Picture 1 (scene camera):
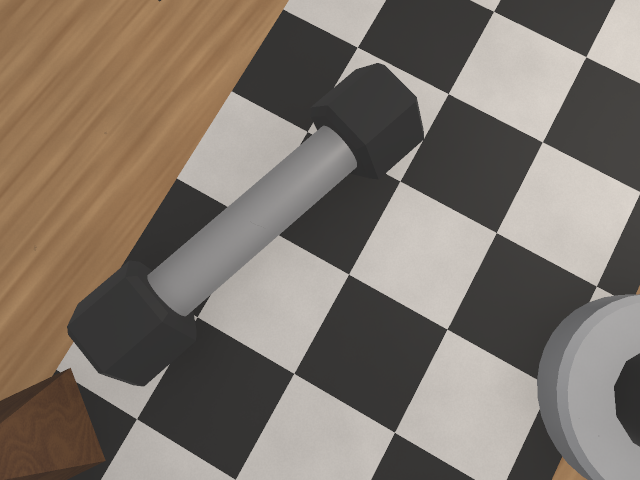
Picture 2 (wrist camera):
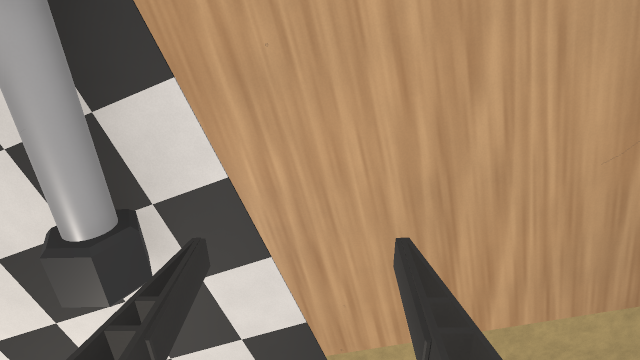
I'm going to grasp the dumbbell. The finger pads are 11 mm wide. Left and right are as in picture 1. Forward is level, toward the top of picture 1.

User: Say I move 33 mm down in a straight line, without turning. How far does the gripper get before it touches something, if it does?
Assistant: All the way
